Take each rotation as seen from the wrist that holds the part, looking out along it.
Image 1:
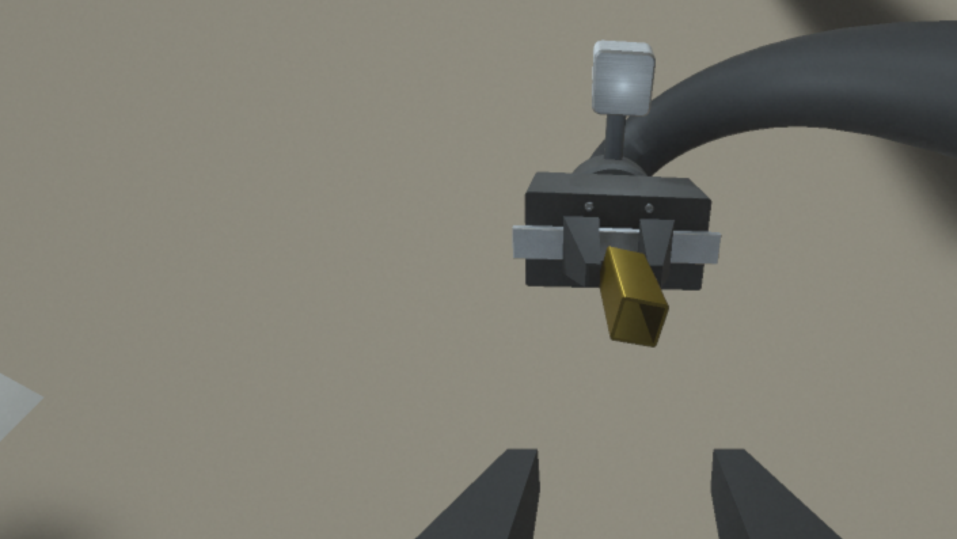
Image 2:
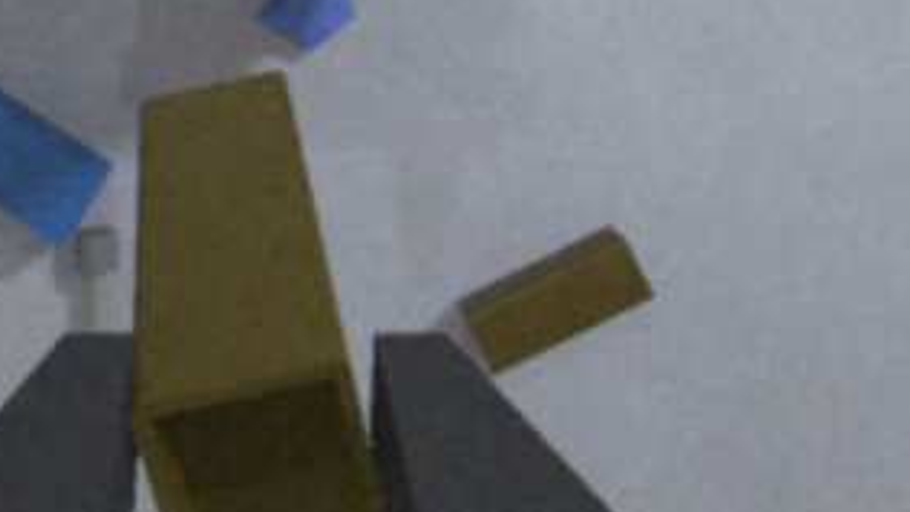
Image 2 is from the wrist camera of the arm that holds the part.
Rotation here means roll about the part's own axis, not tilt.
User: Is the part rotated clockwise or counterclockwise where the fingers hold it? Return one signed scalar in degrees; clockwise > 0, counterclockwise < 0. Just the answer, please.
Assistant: -12
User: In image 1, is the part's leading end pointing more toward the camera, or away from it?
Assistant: toward
